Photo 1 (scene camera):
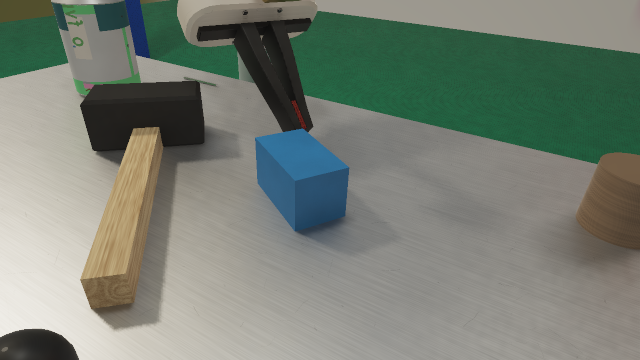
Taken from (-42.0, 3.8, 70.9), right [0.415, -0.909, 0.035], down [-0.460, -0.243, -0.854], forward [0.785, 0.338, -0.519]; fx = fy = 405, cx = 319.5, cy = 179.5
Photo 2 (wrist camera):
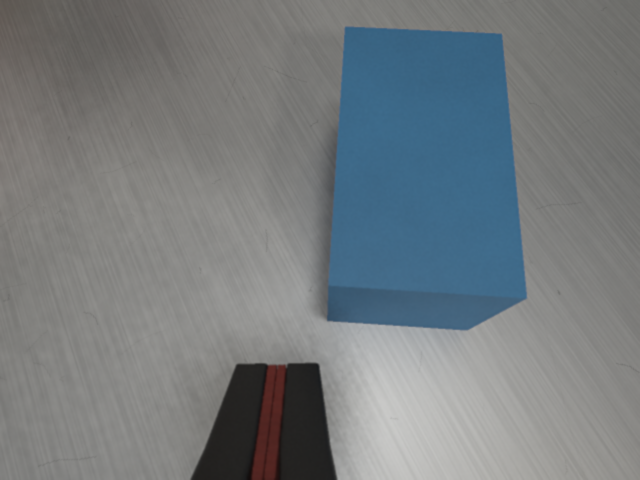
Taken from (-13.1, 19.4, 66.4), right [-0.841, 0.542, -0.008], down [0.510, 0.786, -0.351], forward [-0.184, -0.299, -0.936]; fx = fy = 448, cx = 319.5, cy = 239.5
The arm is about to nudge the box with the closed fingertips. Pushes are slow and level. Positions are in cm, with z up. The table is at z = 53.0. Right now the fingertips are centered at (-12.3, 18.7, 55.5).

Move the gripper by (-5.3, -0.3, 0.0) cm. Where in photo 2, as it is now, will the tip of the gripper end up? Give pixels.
(453, 268)

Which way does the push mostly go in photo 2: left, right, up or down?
right

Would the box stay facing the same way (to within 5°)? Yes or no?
No
